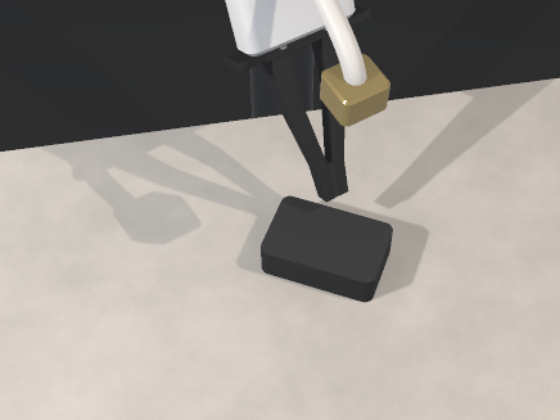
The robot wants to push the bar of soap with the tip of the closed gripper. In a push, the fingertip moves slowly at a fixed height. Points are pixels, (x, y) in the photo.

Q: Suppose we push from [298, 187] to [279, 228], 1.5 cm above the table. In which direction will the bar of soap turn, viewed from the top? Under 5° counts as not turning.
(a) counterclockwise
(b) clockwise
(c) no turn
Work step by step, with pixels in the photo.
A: In the photo, it goes mostly down.
The center of mass is at [326, 248].
The push's line passes left of the center of mass.
Pushing down, left of the center of mass, turns it counterclockwise.
Answer: a
